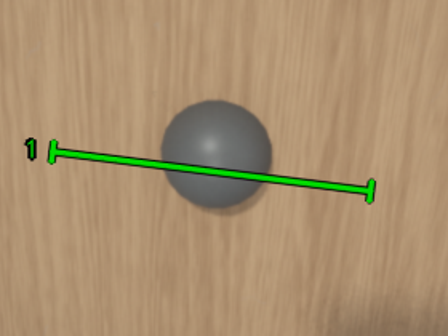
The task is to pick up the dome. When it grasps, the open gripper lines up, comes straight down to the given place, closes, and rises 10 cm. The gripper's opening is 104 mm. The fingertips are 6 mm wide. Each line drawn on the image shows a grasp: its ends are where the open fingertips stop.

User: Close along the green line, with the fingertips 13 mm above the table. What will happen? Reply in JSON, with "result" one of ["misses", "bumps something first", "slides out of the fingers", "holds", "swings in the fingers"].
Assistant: {"result": "slides out of the fingers"}
